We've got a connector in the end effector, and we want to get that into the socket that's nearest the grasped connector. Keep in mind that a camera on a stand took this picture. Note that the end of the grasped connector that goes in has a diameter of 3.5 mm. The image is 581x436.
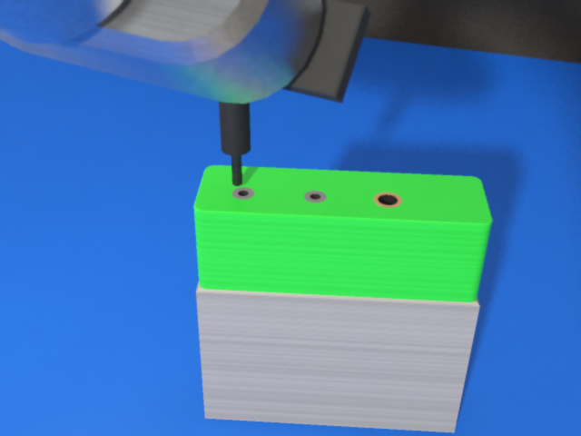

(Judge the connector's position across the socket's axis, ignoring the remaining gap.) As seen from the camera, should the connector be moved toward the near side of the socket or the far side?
near

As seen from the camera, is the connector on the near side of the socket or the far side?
far

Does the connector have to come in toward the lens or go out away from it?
in

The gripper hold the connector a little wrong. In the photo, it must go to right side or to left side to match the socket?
Right side

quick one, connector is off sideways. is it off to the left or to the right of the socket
to the left

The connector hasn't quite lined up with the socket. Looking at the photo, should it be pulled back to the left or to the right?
It should be pulled back to the right.
